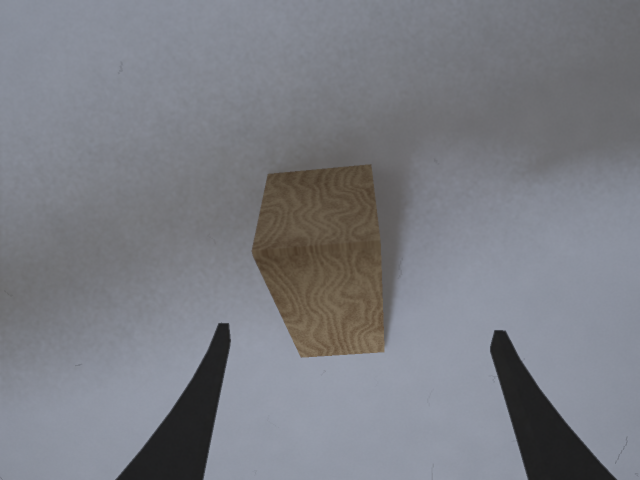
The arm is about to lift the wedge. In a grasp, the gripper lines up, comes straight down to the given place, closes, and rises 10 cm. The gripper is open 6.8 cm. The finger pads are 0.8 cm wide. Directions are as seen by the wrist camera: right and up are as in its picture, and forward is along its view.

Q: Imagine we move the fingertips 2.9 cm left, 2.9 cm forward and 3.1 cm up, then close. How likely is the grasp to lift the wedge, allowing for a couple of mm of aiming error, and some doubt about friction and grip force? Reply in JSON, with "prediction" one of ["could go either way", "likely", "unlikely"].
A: {"prediction": "could go either way"}

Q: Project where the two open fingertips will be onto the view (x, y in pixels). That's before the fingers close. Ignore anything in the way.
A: (153, 216) and (371, 221)

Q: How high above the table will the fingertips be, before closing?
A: 2.3 cm

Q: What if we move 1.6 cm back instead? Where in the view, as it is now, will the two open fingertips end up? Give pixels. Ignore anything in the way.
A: (219, 342) and (513, 350)
